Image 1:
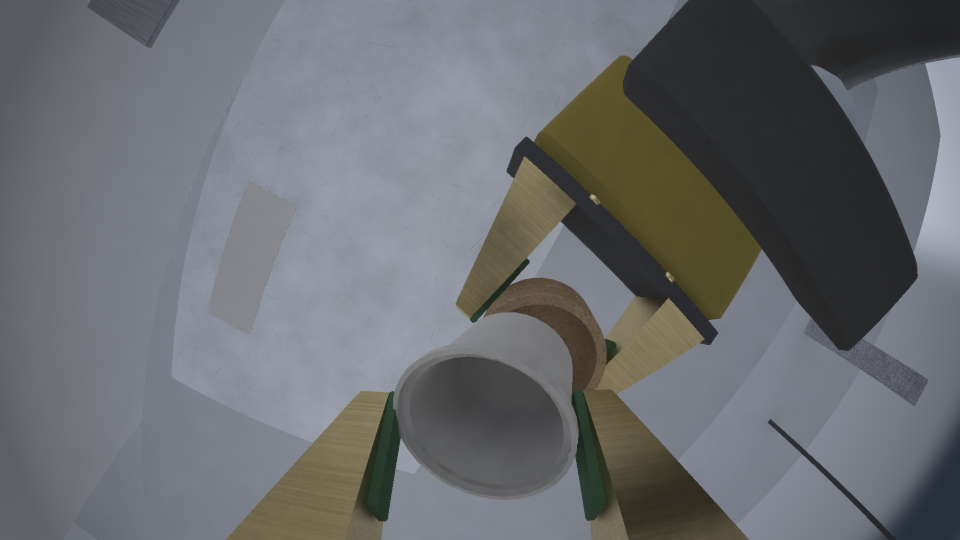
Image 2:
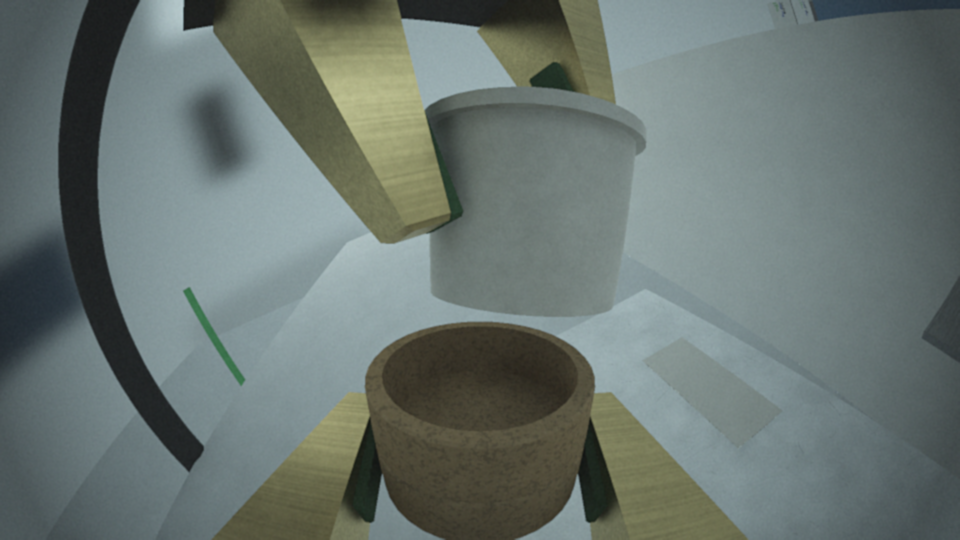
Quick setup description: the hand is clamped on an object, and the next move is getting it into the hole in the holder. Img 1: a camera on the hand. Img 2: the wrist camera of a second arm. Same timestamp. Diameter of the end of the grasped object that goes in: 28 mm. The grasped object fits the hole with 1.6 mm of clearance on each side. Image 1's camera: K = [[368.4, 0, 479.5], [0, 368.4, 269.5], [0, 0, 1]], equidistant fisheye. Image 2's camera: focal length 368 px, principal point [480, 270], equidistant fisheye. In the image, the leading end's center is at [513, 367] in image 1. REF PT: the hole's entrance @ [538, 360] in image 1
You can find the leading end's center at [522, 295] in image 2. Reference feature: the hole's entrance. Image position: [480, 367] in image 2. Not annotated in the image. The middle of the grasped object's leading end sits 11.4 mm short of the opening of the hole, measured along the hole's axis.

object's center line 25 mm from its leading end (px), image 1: [480, 432]
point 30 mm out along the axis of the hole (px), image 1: [539, 420]
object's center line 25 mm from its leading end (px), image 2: [533, 134]
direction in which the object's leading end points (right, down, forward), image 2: [-0.07, 0.99, 0.10]
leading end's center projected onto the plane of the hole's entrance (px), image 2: [519, 360]
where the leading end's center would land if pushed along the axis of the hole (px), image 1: [515, 350]
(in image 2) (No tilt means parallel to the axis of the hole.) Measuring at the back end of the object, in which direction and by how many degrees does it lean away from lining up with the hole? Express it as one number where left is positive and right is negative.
-3°
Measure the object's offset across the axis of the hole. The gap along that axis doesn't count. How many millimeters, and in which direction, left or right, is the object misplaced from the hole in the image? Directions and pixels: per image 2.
6 mm, right
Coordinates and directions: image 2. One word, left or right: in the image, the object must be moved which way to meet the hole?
left
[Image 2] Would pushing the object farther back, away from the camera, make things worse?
Yes
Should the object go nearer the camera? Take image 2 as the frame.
Yes
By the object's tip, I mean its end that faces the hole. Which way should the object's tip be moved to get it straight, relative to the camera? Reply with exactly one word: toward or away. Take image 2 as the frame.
away
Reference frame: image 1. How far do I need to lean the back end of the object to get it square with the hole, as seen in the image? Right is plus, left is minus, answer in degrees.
10°
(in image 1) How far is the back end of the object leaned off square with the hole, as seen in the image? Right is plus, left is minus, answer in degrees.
-10°
